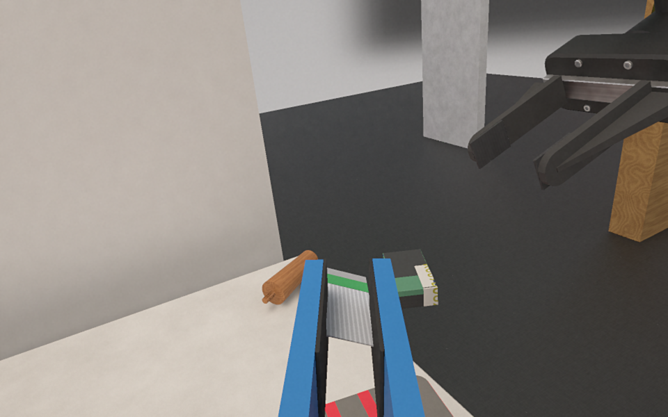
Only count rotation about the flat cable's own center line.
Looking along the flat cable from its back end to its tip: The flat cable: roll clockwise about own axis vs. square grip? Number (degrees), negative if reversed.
18
